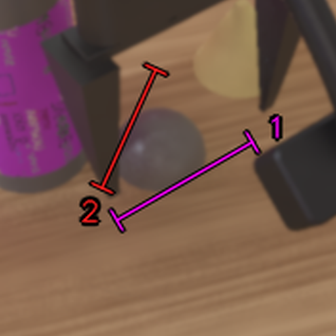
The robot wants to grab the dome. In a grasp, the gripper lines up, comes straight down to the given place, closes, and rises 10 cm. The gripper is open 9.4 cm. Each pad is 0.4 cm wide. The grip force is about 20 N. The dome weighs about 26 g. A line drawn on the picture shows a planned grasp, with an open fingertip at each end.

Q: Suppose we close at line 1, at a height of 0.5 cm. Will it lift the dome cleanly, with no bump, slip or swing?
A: No
